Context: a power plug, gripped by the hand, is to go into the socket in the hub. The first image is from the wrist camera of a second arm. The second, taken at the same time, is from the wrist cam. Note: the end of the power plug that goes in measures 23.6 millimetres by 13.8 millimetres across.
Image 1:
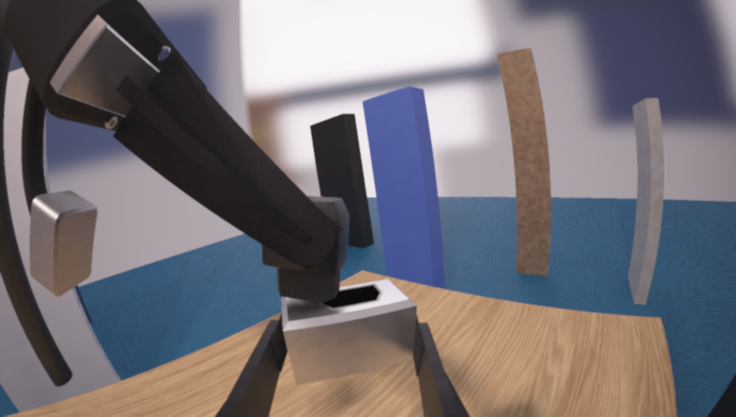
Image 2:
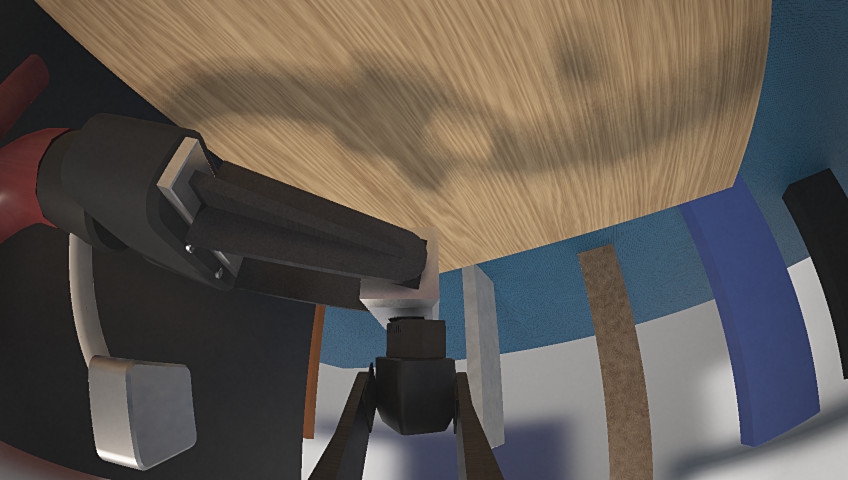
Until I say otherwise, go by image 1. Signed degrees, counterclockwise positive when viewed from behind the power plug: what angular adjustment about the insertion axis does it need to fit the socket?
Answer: +26
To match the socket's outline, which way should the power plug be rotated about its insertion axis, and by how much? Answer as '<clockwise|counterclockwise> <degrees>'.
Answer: counterclockwise 26
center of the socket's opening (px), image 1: (350, 296)
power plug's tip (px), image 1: (306, 292)
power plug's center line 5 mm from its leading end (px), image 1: (306, 281)
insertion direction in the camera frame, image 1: [0.05, 0.99, 0.15]
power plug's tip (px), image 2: (412, 322)
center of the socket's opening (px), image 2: (407, 322)
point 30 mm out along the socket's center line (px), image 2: (407, 396)
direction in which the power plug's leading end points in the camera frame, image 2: [0.00, -0.94, 0.34]
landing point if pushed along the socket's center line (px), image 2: (412, 313)
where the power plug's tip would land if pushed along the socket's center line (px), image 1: (307, 299)
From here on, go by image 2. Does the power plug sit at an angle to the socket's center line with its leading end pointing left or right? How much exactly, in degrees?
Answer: 0°
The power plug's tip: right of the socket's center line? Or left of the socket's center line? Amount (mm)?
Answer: right, 2 mm
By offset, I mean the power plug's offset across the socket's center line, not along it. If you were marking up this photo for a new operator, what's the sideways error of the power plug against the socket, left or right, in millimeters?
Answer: Right, 2 mm
